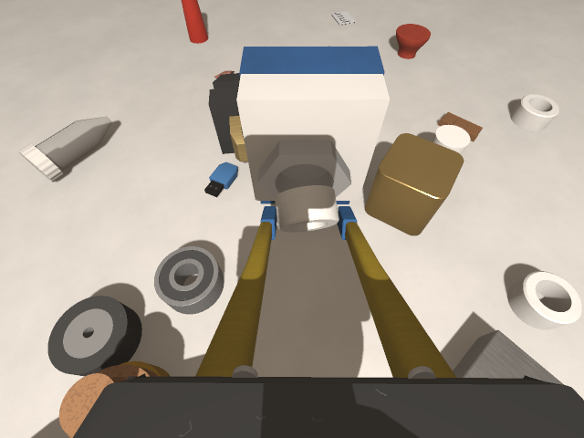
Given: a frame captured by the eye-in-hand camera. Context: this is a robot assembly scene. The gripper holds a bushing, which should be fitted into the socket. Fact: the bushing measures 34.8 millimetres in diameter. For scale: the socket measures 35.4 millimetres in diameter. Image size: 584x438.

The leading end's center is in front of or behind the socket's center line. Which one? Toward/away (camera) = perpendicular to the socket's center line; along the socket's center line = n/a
In front

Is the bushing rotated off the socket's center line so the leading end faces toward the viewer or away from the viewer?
Toward

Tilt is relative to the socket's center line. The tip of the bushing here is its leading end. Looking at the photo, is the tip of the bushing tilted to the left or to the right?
To the left.

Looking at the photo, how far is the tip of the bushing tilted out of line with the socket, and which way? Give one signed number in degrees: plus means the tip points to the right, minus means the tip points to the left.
-6°

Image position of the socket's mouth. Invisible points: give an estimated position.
(304, 184)

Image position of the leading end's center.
(304, 195)

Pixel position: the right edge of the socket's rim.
(333, 183)

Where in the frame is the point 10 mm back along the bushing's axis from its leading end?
(306, 212)

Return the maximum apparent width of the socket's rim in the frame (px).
58 px

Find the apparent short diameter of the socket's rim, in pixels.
37 px

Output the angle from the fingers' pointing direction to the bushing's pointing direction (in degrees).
55°

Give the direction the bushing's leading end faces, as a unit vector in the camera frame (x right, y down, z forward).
[-0.12, -0.97, 0.21]

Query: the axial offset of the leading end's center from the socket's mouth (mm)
10 mm

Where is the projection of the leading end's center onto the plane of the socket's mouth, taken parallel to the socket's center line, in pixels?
(304, 181)

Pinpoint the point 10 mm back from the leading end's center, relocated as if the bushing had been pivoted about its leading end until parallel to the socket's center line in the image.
(304, 209)
